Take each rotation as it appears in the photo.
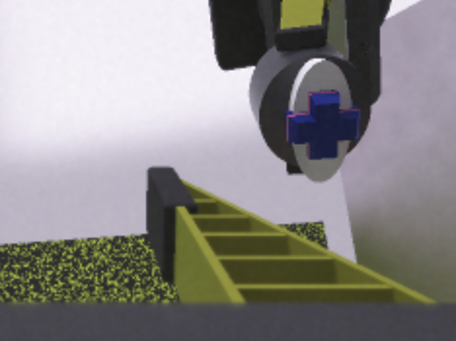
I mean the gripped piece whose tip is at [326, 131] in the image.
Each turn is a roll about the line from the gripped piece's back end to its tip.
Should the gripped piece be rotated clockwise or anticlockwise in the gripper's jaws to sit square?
anticlockwise
